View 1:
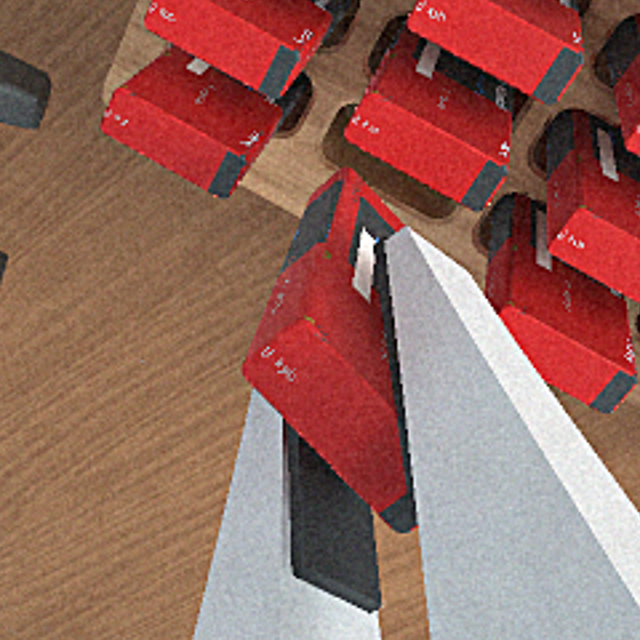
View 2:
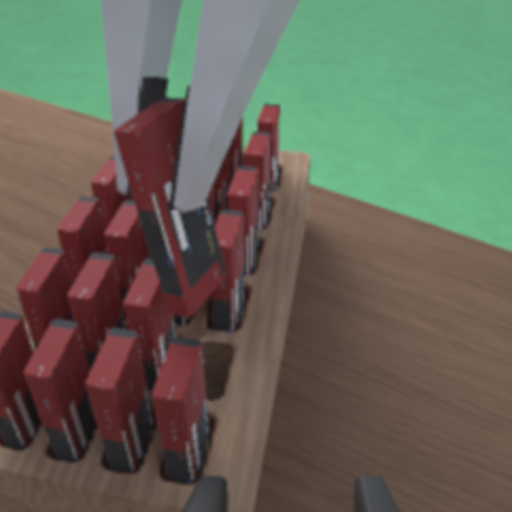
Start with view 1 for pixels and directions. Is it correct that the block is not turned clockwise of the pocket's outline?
No
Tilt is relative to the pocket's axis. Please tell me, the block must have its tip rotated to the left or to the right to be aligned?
To the right.
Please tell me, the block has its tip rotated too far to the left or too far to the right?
Too far to the left.
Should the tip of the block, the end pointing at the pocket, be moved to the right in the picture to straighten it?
Yes
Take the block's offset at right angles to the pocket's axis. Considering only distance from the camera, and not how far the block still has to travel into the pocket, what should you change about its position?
Move it farther from the camera
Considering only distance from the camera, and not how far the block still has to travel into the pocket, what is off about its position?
It is too close to the camera
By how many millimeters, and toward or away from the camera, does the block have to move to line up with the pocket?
1.8 mm away from the camera.
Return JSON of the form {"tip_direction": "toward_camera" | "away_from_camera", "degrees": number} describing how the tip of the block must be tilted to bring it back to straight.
{"tip_direction": "toward_camera", "degrees": 10.4}
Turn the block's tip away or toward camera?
toward
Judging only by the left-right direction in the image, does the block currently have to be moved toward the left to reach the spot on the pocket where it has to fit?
Yes
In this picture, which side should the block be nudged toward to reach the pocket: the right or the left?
It should be nudged toward the left.
